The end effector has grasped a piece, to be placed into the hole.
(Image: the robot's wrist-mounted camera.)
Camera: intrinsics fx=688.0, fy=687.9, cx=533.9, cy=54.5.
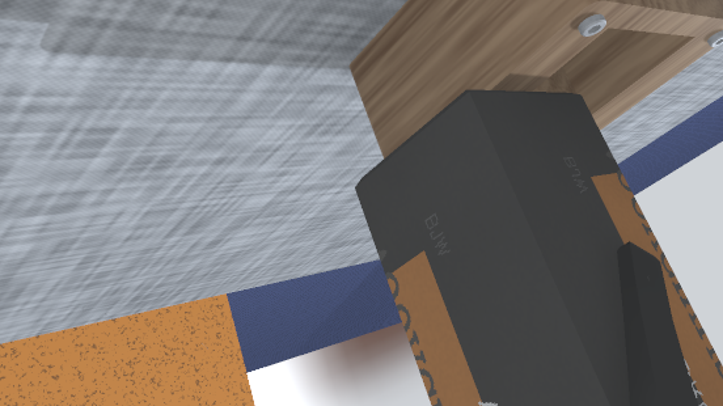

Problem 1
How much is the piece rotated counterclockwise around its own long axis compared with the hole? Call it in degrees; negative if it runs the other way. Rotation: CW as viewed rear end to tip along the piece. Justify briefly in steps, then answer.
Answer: Across its tip, its midline runs from (422, 171) to (523, 91)
Matched to the hole, that would run from (425, 171) to (520, 91)
So it's rolled about 3° clockwise
So: -3

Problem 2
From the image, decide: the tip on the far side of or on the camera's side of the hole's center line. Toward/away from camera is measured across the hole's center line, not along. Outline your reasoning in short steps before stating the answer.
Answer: Tip at (470, 133), hole at (597, 79)
Gap along the axis ≈ 2.4 mm
Pushed straight in, it lands at (465, 122)
Its miss has a component of 19.2 px towards the camera
Scale that way ≈ 1.68 px/mm
Offset = 19.2 / 1.68 = 11.4 mm
So: camera's side

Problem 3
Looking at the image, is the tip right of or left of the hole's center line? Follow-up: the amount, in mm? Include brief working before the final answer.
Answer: Tip at (470, 133), hole at (597, 79)
Gap along the axis ≈ 2.4 mm
Pushed straight in, it lands at (465, 122)
Its miss has a component of 137.5 px left
Scale that way ≈ 5.18 px/mm
Offset = 137.5 / 5.18 = 26.5 mm
So: left, 26.5 mm

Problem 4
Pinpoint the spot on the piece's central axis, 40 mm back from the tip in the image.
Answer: (564, 348)

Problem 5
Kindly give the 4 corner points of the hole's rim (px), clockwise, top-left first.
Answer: (493, 123), (608, 27), (695, 36), (589, 116)

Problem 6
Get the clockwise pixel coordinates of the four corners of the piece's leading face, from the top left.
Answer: (361, 177), (466, 89), (570, 92), (472, 166)

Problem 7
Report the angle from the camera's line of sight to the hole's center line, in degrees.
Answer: 72°

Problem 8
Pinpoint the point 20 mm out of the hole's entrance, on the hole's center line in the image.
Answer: (644, 167)

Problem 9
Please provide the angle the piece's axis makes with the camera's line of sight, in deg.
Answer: 71°

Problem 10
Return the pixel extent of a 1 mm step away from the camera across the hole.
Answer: 1.6
